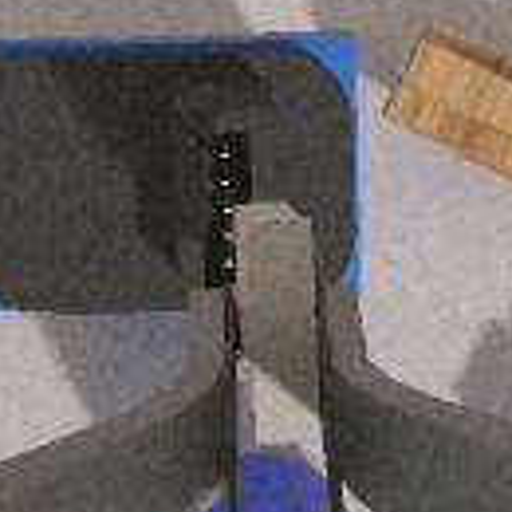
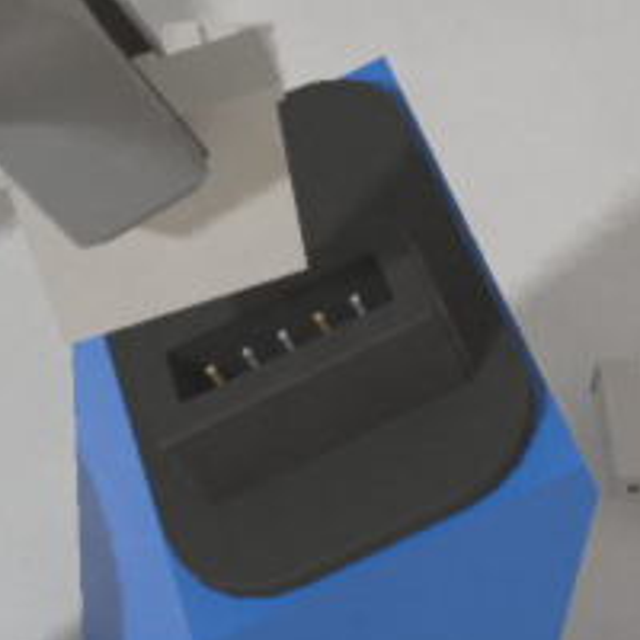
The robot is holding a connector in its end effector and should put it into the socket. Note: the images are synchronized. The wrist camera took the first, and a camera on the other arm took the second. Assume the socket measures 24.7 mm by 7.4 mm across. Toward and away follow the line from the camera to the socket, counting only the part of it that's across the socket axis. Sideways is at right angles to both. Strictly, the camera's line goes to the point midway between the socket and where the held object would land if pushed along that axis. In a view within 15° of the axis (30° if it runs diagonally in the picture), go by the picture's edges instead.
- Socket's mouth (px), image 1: [227, 214]
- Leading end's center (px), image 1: [263, 292]
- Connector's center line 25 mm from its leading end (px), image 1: [282, 330]
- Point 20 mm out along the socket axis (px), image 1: [225, 266]
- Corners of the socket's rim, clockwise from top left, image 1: [197, 133], [249, 132], [255, 290], [205, 292]
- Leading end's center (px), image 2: [178, 282]
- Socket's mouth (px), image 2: [277, 326]
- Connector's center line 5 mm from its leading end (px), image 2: [169, 250]
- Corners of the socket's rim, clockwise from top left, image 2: [163, 352], [372, 249], [394, 299], [180, 404]
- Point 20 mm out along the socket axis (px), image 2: [202, 214]
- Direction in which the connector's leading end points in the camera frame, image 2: [0.13, 0.61, 0.78]
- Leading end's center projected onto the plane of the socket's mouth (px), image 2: [247, 379]
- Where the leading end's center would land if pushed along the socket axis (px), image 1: [261, 243]
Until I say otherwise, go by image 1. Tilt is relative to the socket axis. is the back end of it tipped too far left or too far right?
right
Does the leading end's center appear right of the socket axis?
Yes
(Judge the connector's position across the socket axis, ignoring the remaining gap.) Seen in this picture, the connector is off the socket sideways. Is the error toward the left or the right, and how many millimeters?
Toward the right, 5 mm
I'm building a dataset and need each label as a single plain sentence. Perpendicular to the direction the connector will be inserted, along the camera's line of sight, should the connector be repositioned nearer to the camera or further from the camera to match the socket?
It should be repositioned nearer to the camera.
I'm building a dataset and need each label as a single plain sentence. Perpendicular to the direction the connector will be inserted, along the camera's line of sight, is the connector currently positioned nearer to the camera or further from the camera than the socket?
It is positioned further from the camera.
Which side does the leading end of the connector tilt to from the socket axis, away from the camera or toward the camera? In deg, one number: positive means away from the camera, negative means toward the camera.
+14
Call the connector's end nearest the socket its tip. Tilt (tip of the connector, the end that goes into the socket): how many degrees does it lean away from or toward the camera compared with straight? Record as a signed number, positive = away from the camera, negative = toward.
14°
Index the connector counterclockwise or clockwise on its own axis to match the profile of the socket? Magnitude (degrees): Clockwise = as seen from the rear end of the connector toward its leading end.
0°
